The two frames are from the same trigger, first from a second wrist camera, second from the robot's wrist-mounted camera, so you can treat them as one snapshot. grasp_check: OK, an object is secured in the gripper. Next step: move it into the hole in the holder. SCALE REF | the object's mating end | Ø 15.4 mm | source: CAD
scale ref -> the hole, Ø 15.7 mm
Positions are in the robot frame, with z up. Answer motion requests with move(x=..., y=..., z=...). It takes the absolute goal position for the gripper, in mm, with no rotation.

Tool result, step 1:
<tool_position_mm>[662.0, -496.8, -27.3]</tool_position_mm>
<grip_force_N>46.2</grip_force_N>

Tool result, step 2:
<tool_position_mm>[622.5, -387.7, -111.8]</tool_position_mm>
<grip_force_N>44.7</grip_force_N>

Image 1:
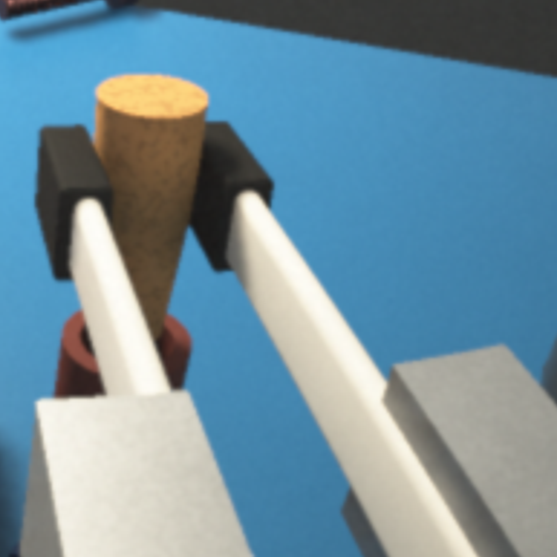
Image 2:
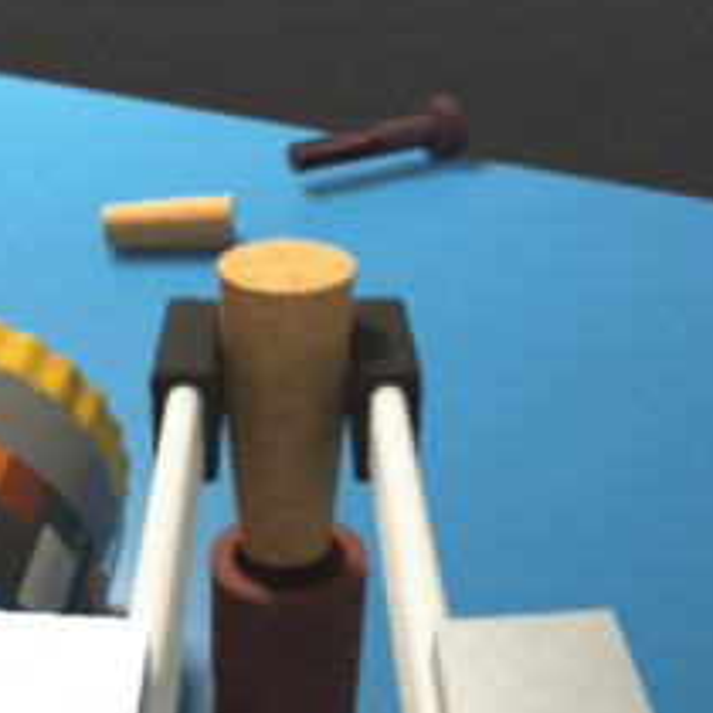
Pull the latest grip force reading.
44.7 N
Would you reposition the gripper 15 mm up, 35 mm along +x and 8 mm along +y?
move(x=657.5, y=-379.7, z=-96.8)
